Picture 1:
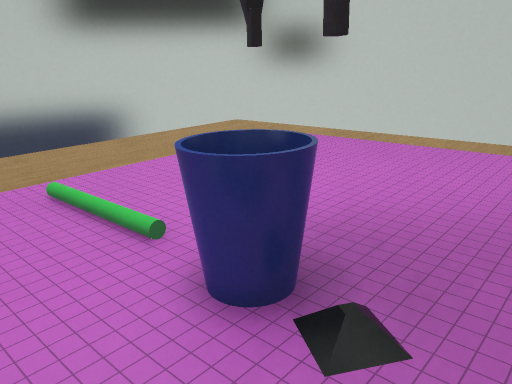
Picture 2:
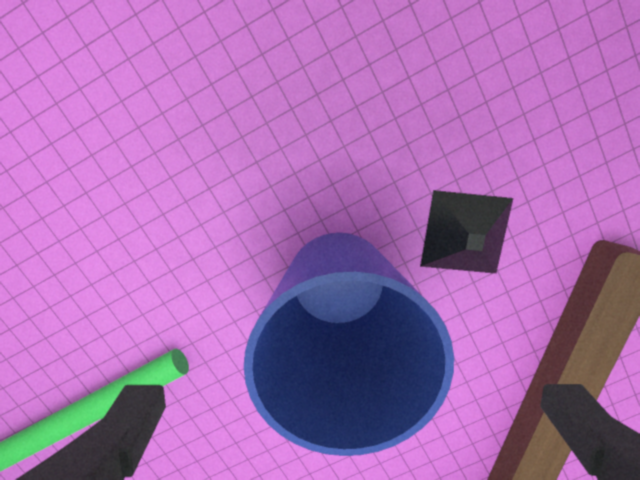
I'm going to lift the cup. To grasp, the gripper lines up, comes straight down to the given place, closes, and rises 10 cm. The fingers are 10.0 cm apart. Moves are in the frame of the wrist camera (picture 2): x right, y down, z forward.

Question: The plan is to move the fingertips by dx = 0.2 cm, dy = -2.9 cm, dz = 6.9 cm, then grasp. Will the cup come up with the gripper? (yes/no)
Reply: no

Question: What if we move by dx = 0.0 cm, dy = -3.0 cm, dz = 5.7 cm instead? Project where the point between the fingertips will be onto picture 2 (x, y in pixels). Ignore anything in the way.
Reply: [343, 269]

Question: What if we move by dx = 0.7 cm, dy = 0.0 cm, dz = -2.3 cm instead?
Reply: [393, 430]

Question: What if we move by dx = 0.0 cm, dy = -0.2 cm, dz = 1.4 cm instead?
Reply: [350, 374]

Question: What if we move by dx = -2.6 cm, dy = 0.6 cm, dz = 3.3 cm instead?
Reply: [270, 379]

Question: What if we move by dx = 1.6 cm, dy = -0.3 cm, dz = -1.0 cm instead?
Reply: [423, 399]

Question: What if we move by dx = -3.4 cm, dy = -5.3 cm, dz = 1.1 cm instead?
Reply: [233, 198]

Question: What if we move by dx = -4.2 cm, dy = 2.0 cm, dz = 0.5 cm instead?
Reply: [201, 461]

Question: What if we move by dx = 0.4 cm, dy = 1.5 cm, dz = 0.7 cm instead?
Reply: [366, 440]
